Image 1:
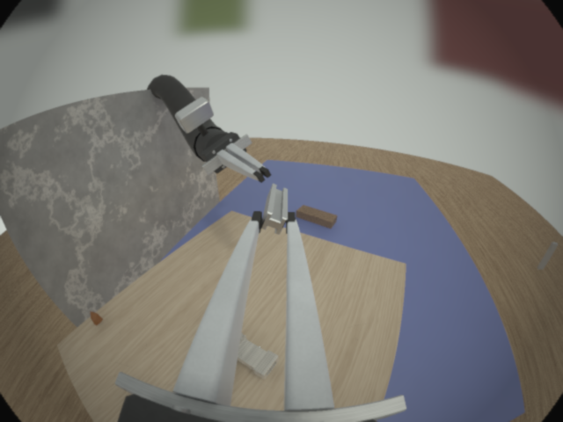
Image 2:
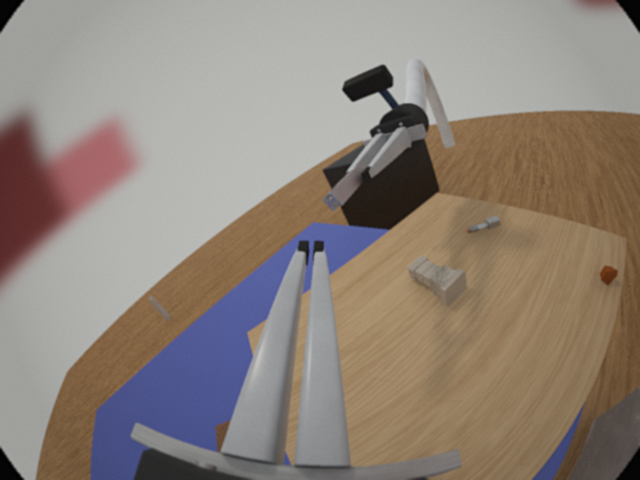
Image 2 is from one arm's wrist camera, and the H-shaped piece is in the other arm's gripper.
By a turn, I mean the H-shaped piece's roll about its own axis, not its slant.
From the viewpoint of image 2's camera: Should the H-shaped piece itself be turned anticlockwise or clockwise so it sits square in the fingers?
Clockwise

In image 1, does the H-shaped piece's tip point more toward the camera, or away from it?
Away
